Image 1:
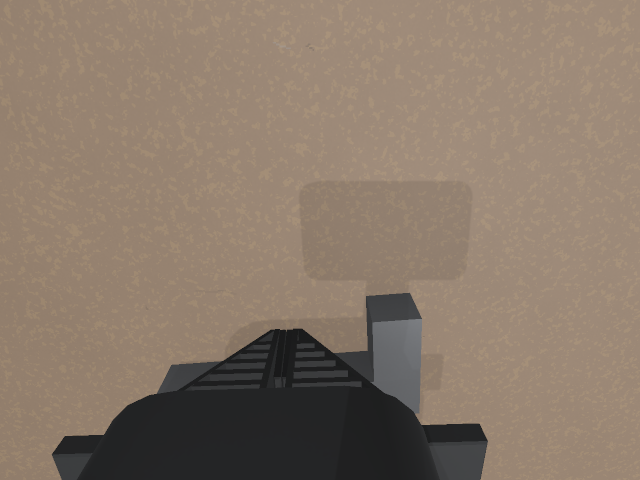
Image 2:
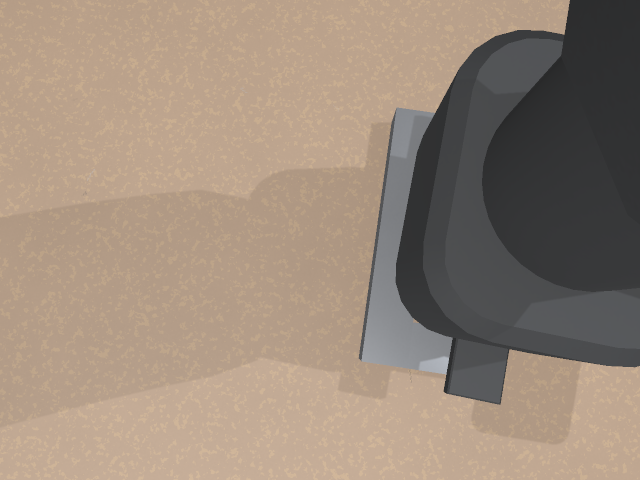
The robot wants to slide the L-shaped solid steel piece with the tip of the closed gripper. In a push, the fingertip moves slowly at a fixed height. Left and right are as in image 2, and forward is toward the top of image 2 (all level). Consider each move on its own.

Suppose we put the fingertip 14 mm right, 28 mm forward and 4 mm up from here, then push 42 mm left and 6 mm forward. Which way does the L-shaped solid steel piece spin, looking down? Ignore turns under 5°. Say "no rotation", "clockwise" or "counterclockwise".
counterclockwise

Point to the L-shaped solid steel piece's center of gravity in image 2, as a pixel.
(407, 260)

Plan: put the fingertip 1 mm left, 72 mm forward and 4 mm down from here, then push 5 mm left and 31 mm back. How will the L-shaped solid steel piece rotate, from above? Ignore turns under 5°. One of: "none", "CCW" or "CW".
none

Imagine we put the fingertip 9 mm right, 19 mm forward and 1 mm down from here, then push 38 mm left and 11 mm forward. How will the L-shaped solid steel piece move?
It slides, and turns counterclockwise by about 25° (seen from above).

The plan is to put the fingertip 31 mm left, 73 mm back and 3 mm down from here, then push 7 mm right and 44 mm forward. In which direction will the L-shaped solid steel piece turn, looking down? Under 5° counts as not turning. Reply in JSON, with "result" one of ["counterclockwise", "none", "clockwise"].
{"result": "none"}

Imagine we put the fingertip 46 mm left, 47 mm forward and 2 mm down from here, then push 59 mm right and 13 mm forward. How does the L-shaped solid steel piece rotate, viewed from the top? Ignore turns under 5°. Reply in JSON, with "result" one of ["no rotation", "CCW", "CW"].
{"result": "CW"}

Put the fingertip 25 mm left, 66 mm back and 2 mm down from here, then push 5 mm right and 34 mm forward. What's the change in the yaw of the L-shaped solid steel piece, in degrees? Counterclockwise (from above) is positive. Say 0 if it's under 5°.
0

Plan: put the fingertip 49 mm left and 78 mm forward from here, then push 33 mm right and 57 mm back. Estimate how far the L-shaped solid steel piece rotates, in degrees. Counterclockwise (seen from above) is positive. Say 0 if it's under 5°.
-21

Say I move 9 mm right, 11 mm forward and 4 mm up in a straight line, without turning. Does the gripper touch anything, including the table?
No
